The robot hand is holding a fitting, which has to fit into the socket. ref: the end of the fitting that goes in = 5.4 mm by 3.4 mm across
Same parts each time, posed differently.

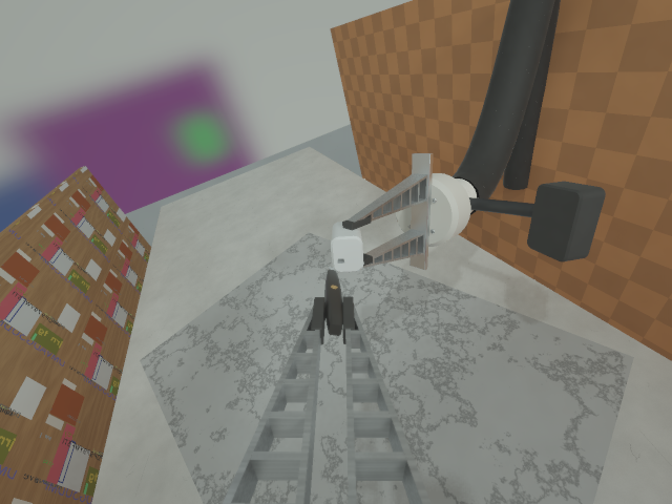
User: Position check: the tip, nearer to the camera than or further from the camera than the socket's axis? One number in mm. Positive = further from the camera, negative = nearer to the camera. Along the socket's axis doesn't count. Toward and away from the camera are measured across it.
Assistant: -1
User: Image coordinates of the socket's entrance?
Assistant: (341, 261)
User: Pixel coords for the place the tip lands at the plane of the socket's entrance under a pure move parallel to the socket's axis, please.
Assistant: (331, 260)

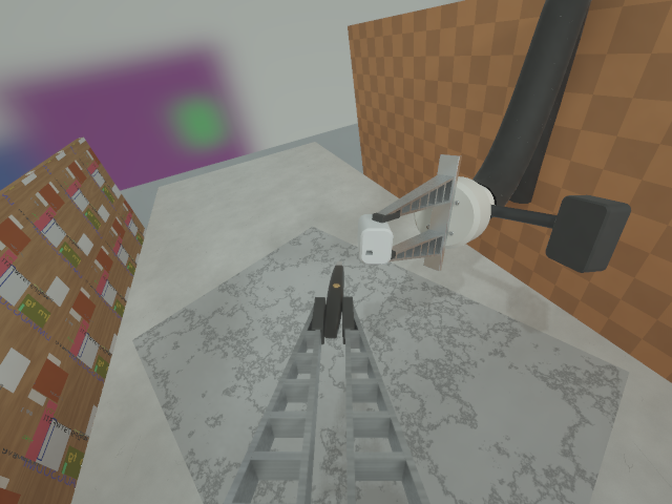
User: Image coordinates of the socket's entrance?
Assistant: (369, 252)
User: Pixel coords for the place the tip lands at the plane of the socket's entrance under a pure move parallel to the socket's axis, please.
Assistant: (340, 253)

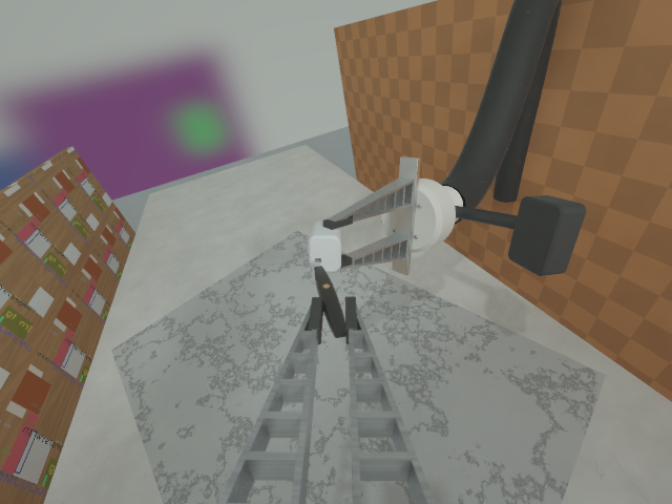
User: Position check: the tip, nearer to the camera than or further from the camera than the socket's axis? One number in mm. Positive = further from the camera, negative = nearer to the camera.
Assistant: -2
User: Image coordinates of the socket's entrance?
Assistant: (318, 260)
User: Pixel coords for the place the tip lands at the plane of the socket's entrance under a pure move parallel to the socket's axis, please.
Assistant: (317, 258)

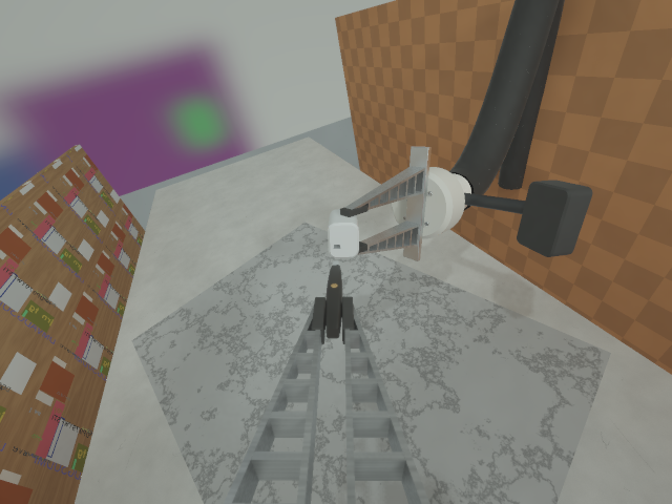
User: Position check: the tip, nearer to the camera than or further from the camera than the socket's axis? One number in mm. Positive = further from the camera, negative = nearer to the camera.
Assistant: 2
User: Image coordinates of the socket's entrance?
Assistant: (337, 246)
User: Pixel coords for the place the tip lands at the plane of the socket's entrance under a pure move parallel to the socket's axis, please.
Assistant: (336, 248)

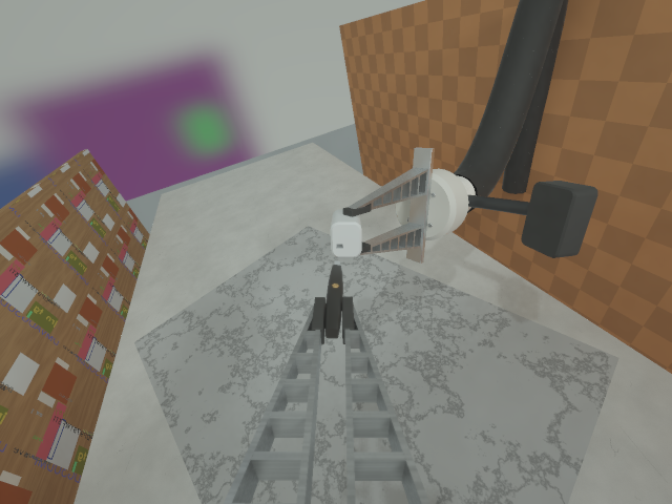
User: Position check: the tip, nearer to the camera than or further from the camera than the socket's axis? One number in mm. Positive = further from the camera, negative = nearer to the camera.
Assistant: 3
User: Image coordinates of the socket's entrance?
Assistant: (339, 246)
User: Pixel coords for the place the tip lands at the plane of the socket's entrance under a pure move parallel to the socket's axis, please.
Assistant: (338, 249)
